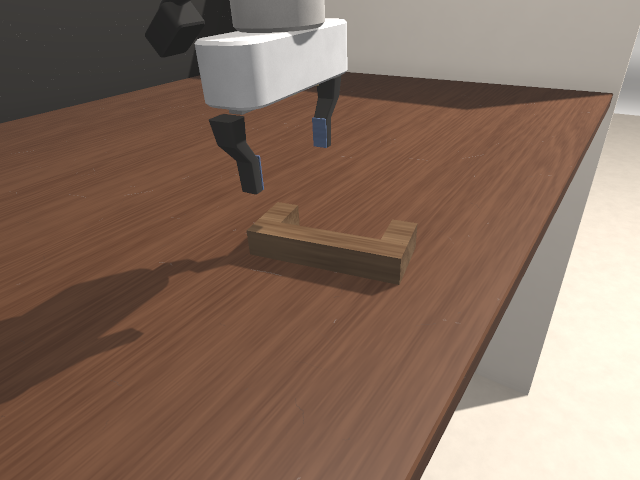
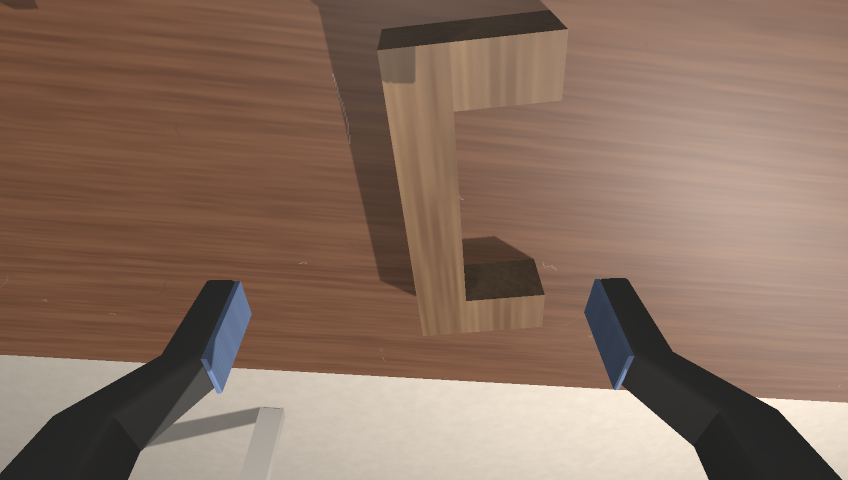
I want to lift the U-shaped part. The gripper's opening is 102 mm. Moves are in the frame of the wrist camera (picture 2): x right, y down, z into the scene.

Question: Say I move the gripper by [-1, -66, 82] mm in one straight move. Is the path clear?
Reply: No

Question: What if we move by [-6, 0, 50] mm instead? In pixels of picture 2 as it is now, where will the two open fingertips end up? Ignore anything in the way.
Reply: [280, 282] and [531, 280]

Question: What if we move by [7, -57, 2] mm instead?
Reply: [271, 107] and [607, 107]
